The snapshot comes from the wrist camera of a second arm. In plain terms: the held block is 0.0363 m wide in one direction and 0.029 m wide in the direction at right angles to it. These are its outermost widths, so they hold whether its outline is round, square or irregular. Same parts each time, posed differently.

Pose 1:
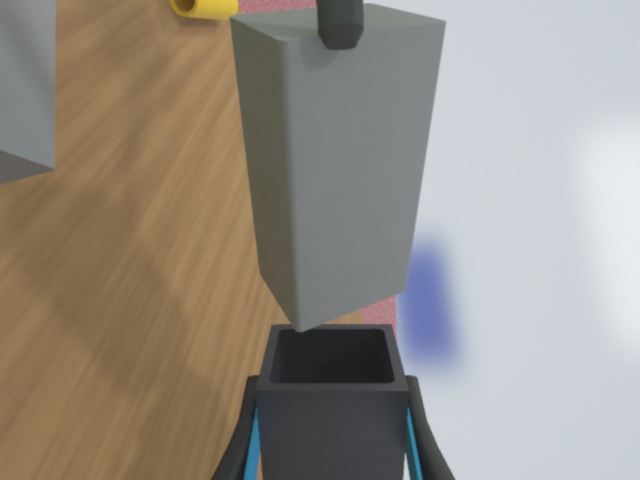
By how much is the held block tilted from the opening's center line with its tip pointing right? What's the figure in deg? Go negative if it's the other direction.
-1
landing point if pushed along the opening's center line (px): (331, 353)
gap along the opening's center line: 26.3 mm

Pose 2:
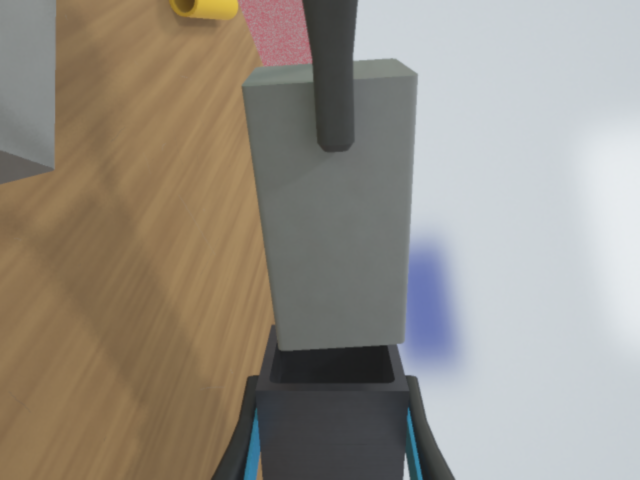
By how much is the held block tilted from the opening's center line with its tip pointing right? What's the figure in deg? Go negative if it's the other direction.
2
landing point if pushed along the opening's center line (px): (338, 354)
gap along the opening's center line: 14.6 mm

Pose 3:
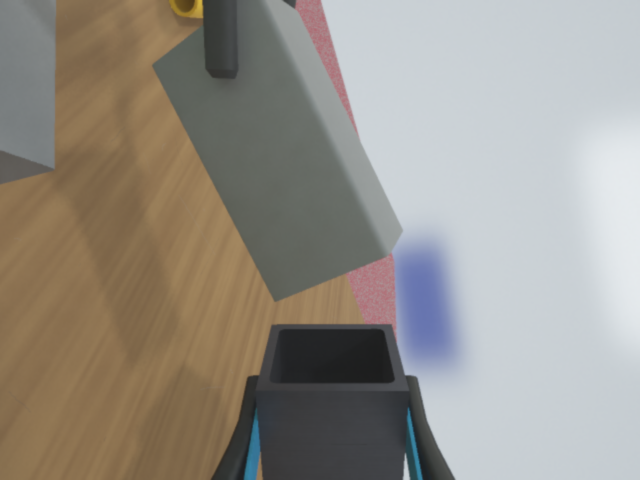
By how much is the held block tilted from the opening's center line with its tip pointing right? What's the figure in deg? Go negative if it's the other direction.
26
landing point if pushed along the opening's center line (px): (341, 357)
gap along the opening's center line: 32.2 mm

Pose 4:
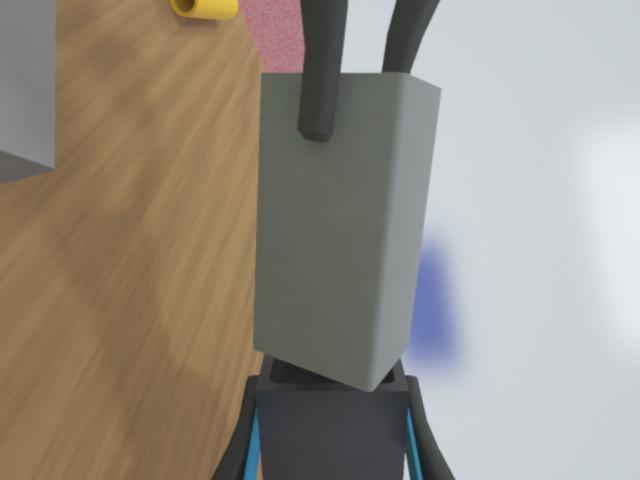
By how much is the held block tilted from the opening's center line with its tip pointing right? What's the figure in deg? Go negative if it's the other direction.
-5
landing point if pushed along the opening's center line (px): (332, 380)
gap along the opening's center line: 11.7 mm

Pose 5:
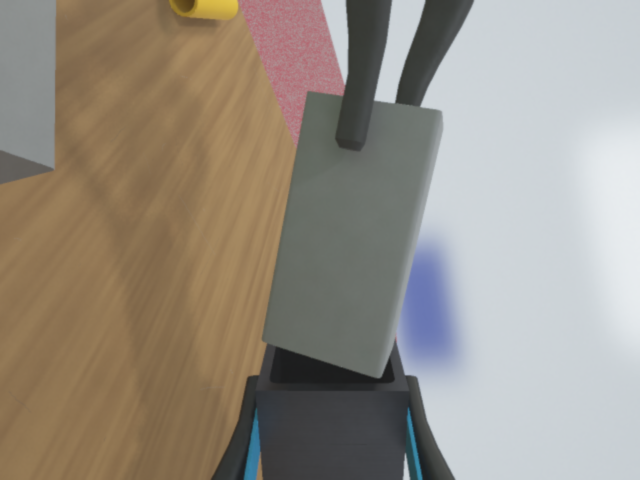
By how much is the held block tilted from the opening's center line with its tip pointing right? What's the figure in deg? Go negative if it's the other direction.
-12
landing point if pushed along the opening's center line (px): (331, 359)
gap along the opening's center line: 6.0 mm

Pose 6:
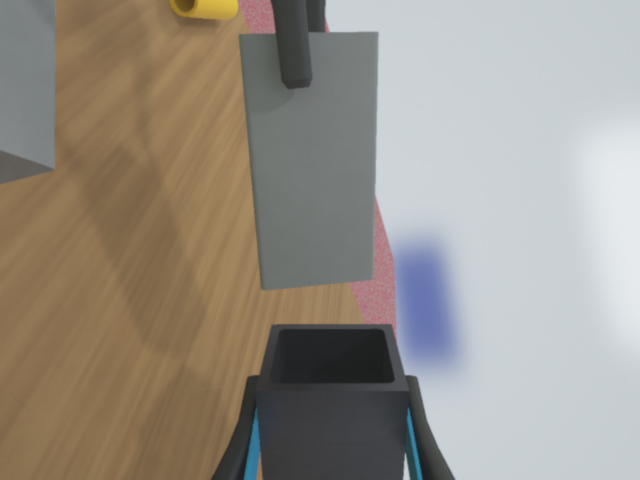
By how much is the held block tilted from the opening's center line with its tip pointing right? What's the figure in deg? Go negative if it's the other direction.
1
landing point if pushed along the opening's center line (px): (314, 325)
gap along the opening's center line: 23.5 mm

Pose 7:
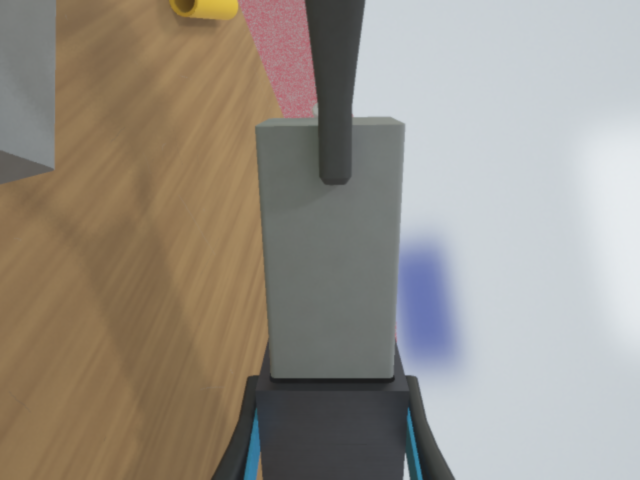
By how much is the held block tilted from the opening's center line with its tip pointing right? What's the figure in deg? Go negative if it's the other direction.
0
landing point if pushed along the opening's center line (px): (331, 353)
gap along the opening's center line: 1.4 mm

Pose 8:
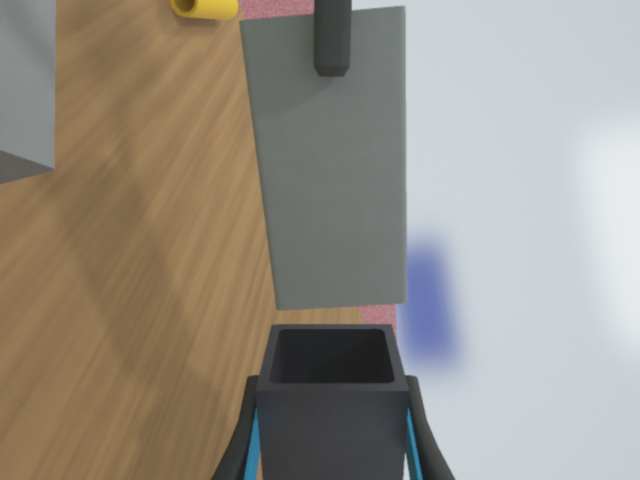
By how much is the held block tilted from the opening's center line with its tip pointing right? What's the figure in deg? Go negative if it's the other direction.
3
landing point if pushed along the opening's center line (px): (340, 354)
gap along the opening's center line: 25.4 mm
